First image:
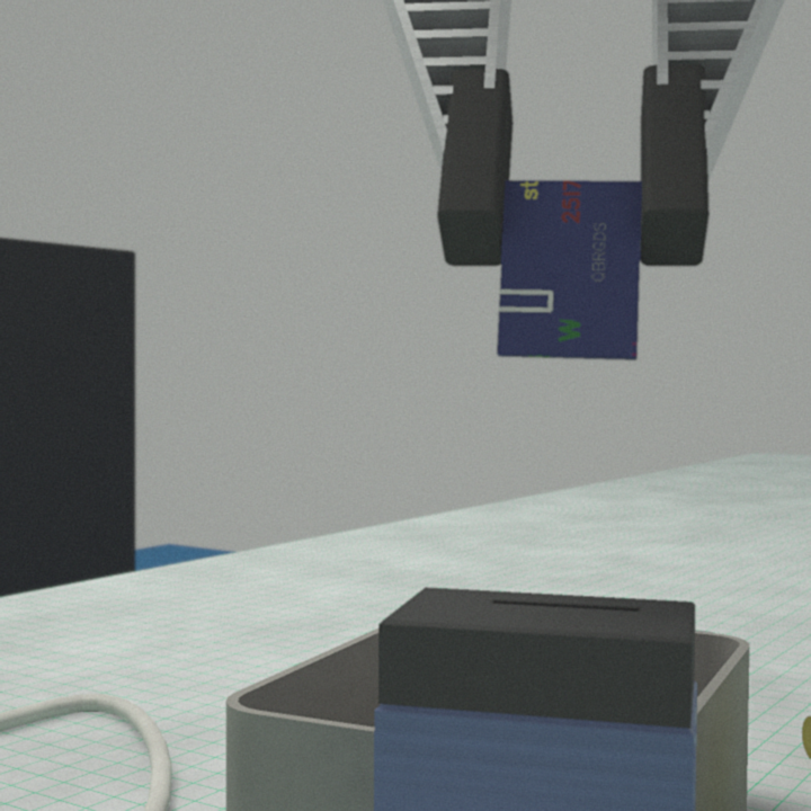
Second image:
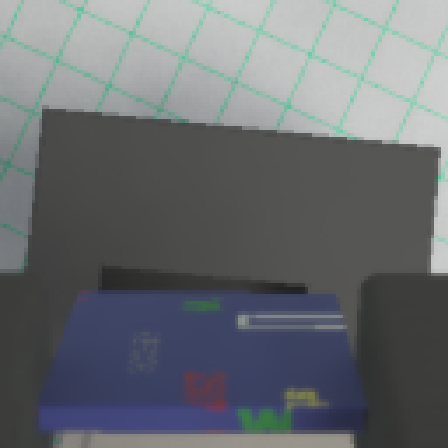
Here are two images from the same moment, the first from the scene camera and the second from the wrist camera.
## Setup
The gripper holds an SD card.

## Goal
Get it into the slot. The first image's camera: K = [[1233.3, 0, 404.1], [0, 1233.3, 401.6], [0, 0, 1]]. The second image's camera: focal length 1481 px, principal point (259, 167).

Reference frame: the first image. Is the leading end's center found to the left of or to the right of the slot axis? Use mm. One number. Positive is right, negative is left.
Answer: -0.2
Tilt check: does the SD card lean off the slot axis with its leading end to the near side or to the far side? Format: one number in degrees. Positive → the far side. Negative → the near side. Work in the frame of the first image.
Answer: -14
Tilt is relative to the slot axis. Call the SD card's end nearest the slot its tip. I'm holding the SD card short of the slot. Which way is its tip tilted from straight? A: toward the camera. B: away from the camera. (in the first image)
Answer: A
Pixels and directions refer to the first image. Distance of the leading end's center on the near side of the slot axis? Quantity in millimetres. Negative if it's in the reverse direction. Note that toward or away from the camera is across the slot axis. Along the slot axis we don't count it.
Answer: -0.1
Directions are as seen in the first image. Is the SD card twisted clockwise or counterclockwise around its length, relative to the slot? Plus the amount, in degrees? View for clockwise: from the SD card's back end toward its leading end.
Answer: counterclockwise, 5°
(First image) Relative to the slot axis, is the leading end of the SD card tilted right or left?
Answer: left
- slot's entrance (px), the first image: (564, 605)
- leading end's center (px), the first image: (566, 357)
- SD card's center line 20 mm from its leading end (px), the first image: (570, 246)
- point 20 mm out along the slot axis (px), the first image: (566, 490)
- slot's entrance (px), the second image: (202, 290)
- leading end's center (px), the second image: (207, 303)
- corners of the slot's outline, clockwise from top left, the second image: (100, 266), (307, 286), (304, 315), (97, 295)
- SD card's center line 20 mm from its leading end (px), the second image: (204, 369)
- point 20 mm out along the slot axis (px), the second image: (203, 295)
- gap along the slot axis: 43.0 mm
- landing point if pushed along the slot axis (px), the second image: (204, 291)
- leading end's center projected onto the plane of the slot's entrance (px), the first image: (563, 605)
